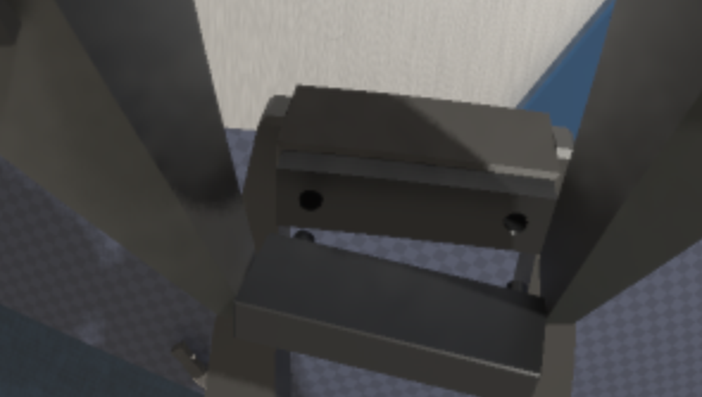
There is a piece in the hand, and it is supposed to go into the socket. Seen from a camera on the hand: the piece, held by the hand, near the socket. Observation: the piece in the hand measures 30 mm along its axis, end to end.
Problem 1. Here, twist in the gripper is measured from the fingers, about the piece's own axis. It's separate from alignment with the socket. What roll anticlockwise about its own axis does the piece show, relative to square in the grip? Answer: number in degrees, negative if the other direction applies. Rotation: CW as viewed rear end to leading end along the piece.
-7

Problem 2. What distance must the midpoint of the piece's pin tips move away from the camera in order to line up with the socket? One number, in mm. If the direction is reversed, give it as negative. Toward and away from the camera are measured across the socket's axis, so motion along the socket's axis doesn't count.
-3

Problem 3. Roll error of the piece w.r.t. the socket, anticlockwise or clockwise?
clockwise

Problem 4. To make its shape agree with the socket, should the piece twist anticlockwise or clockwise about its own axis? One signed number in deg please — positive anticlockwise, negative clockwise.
+3

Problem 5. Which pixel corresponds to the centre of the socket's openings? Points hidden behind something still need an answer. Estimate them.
(413, 211)

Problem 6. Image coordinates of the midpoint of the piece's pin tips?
(410, 261)

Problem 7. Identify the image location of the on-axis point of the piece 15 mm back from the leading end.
(397, 306)

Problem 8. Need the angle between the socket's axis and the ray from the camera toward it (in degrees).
35 deg

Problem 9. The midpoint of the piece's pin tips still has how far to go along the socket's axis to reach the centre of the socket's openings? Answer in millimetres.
15 mm

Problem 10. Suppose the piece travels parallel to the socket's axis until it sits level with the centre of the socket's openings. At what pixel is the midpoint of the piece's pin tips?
(413, 221)

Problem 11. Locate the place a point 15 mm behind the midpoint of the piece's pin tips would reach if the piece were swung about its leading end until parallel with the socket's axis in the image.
(407, 308)
